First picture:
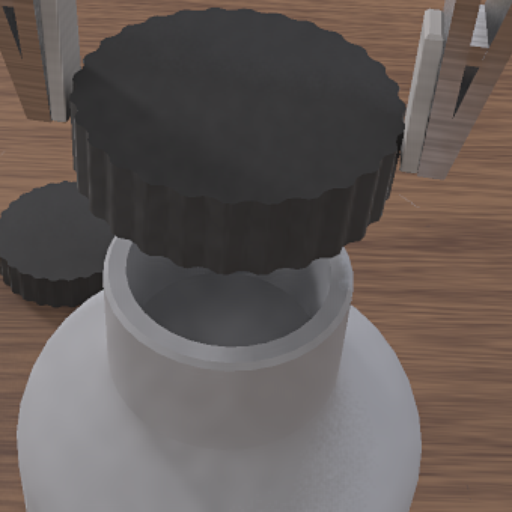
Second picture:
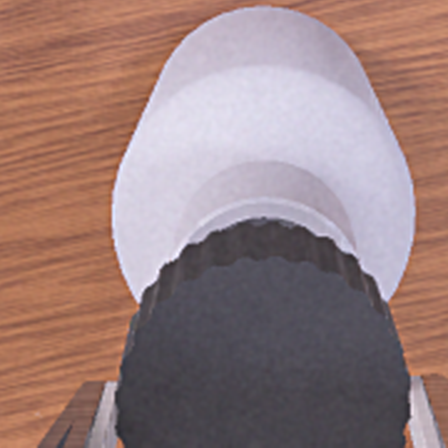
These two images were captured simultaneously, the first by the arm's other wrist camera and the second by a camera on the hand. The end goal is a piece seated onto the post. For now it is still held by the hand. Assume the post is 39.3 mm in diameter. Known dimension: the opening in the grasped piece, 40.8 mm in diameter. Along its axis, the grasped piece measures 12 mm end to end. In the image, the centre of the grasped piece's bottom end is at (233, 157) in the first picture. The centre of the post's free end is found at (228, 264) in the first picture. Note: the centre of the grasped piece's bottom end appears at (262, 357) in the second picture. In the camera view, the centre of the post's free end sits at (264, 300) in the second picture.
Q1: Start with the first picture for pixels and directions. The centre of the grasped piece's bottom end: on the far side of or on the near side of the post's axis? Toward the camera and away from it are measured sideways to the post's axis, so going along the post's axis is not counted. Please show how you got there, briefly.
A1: The first picture: leading end at (233, 157), post at (228, 264)
The second picture: leading end at (262, 357), post at (264, 300)
Let g be the gap along the axis, d the offset away from the first picture's camera, and s the offset to the right in the first picture
s ≈ -0.3 mm
In the first picture it looks 15.3 mm out along the axis: 0.7 g + 0.72 d = 15.3
In the second picture it looks 8.3 mm out along the axis: 0.48 g - 0.87 d - 0.14 s = 8.3
Solving: g = 20.2 mm, d = 1.6 mm
Final answer: Far side
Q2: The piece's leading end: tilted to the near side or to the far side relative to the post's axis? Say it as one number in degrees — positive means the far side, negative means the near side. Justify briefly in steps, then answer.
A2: Leading end at (233, 157)
10 mm back along its center line: (238, 102)
If it were straight, that would be at (236, 101)
The difference has a component of 0.3 px to the near side
At about 4.17 px/mm, that's 0.3 / 4.17 = 0.1 mm
Its rear end leans asin(0.1 / 10) = 1° that way, so its leading end points to the far side
Final answer: 1
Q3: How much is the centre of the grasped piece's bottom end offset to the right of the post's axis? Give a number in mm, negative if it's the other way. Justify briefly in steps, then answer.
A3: Leading end at (233, 157), post at (228, 264)
Gap along the axis ≈ 20.2 mm
Pushed straight on, it lands at (227, 256)
Its miss has a component of 1.7 px left
Scale that way ≈ 6.34 px/mm
Offset = 1.7 / 6.34 = 0.3 mm
Final answer: -0.3
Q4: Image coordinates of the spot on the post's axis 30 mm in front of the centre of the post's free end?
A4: (237, 109)
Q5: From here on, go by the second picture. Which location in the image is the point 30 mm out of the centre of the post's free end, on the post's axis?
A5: (265, 406)
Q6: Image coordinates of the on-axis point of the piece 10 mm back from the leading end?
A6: (263, 397)
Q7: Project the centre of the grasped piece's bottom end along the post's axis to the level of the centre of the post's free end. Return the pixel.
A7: (261, 292)
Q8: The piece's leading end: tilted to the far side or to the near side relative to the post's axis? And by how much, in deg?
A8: 0°
